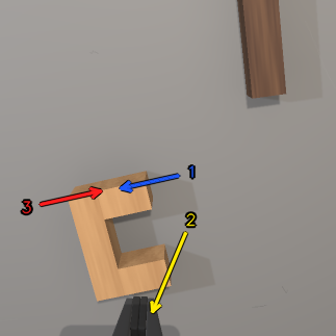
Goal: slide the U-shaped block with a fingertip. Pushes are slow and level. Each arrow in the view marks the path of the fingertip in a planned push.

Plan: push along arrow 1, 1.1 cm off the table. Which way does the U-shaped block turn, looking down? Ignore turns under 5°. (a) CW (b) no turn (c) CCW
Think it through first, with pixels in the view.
The push goes from (177, 175) to (121, 188).
In the view, it goes mostly left.
The center of mass is at (116, 236).
The push's line passes above the center of mass.
Pushing left, above the center of mass, turns it counterclockwise.
Answer: c
